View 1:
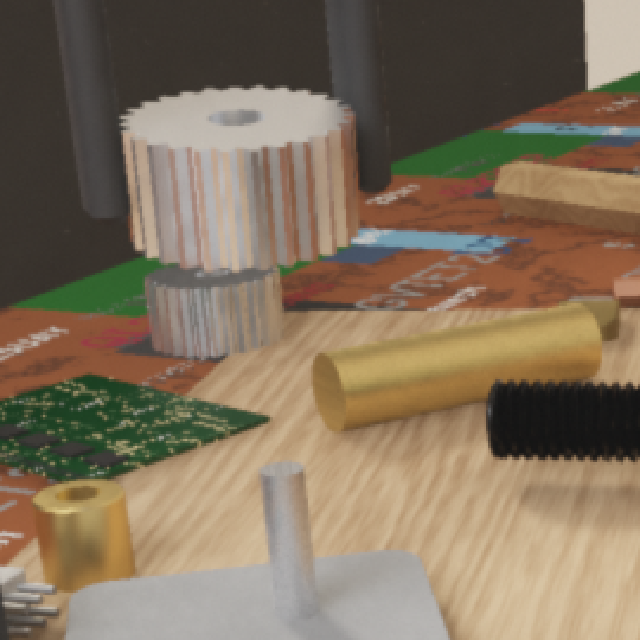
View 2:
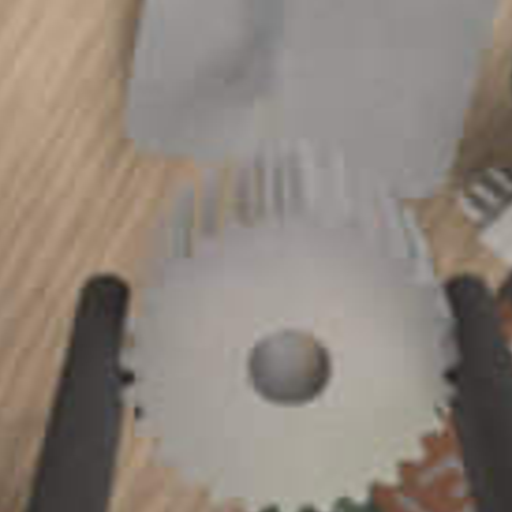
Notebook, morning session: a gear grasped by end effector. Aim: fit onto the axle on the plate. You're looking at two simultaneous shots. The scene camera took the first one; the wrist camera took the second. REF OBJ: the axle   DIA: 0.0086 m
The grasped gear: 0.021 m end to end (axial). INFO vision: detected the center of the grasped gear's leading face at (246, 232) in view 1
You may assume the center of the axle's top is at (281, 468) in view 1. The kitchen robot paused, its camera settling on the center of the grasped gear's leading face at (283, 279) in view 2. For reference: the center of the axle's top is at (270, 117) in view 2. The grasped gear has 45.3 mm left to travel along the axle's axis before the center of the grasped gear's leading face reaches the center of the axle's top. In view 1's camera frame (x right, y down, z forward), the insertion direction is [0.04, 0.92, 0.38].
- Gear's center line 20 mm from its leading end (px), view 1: (237, 124)
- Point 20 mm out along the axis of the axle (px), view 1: (270, 367)
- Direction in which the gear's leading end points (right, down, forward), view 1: [0.00, 0.87, 0.49]
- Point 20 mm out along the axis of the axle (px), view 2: (271, 174)
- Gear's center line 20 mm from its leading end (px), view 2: (289, 362)
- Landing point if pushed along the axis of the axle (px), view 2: (276, 127)
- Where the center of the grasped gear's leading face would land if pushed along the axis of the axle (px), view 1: (272, 467)
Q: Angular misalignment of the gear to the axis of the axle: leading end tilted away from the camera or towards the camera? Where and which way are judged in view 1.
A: Away
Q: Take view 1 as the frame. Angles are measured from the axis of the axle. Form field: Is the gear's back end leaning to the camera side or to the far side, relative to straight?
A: The back end leans 7° to the camera side.
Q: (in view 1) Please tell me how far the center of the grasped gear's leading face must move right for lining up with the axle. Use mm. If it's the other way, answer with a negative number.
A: 2
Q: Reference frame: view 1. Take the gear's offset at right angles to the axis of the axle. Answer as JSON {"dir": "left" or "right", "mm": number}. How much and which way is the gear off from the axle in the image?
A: {"dir": "left", "mm": 2}
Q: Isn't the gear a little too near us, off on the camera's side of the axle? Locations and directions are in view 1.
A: No
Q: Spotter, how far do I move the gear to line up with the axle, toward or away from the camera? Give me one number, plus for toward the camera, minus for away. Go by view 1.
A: +2 mm
